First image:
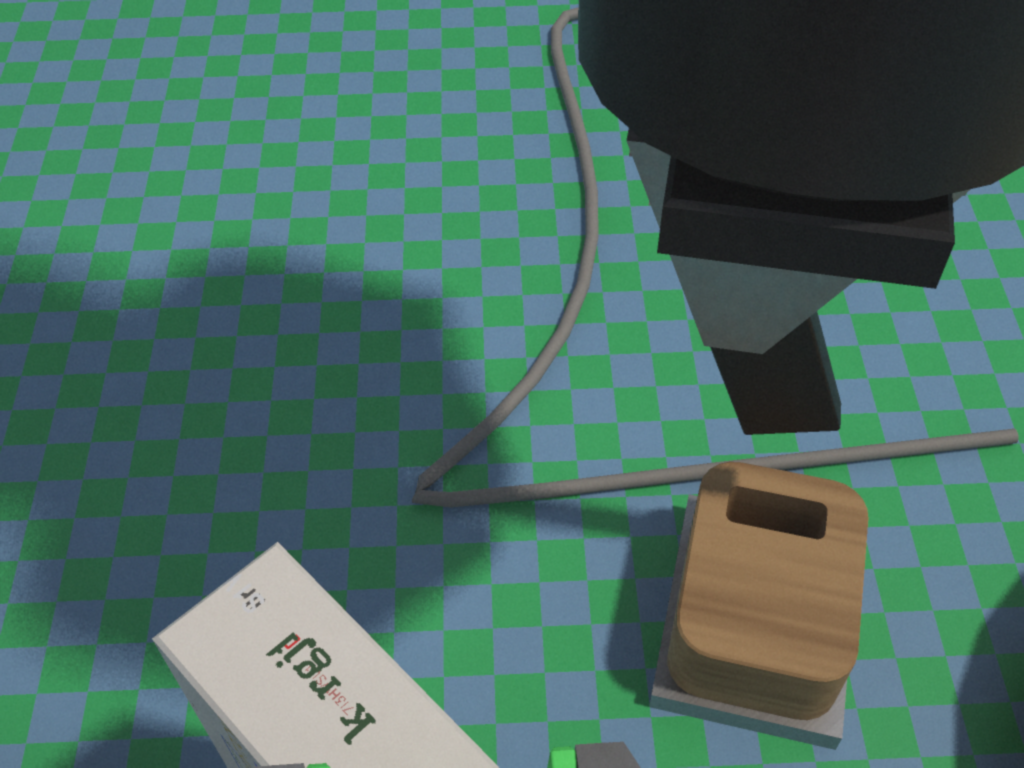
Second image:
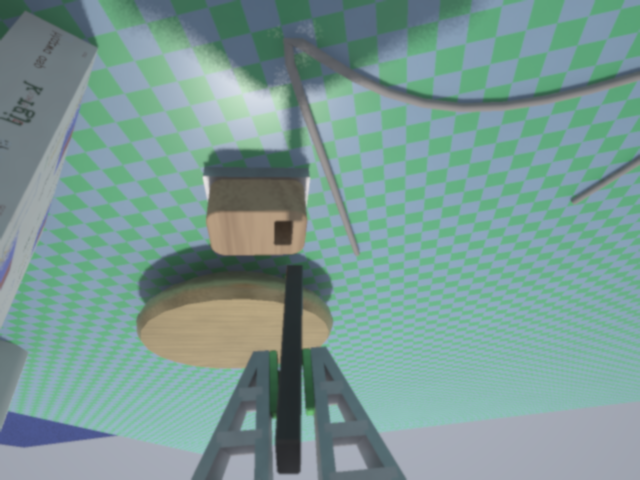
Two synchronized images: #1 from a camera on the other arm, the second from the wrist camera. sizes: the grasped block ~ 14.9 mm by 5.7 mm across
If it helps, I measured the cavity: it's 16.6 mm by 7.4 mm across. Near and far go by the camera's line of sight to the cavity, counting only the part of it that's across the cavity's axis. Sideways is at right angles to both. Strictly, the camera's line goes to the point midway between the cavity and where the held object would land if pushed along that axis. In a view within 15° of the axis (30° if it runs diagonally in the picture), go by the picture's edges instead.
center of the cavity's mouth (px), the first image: [776, 512]
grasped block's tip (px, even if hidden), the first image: [792, 419]
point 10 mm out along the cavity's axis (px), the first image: [787, 480]
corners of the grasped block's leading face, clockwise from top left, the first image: [749, 410], [837, 405], [837, 429], [747, 433]
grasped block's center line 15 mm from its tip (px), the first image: [774, 364]
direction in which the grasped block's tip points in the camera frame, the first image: [0.35, 0.56, 0.75]
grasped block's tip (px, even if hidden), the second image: [294, 280]
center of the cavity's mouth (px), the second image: [283, 233]
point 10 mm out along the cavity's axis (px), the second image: [284, 255]
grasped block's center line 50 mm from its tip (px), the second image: [289, 416]
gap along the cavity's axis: 21.8 mm
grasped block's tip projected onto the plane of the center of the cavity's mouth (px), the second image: [292, 231]
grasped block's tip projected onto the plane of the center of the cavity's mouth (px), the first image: [769, 494]

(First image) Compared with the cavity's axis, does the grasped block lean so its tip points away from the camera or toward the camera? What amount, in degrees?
away, 8°

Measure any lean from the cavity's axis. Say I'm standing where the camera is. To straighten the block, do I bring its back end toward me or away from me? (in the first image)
Away

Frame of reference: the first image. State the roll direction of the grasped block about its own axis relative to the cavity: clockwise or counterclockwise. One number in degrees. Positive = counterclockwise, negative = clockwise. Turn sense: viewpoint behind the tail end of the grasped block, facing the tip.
3

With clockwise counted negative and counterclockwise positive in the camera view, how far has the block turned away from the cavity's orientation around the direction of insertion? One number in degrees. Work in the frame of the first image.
+3°

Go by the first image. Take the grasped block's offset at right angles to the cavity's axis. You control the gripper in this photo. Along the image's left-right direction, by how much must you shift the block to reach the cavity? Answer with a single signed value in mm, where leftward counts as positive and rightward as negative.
-2.1 mm

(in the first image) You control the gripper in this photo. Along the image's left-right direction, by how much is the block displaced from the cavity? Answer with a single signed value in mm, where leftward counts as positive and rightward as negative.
+2.1 mm

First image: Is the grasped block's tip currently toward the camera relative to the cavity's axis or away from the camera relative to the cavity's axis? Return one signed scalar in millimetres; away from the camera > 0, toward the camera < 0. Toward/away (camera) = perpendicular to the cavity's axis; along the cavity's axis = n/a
3.1

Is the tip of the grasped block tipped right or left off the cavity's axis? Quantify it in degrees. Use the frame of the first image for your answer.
right, 18°

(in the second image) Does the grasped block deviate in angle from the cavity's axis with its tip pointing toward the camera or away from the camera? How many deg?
away, 20°

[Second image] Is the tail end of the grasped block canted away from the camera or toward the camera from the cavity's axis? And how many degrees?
toward, 20°
